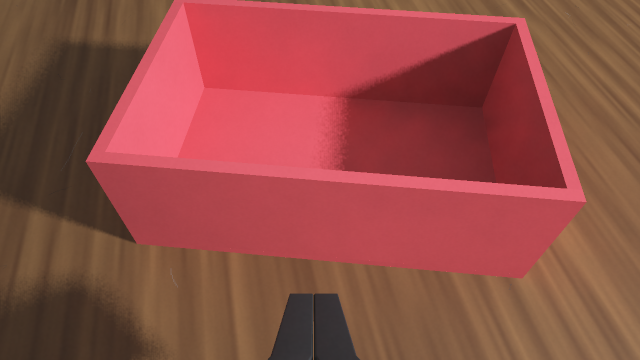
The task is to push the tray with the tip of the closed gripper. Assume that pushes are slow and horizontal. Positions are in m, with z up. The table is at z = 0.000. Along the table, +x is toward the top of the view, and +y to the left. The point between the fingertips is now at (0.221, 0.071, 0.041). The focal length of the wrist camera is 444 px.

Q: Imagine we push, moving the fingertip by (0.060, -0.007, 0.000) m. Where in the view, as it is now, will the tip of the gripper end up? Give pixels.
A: (337, 141)

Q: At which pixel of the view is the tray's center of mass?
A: (336, 138)

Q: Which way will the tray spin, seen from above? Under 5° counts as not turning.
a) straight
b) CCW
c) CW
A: a
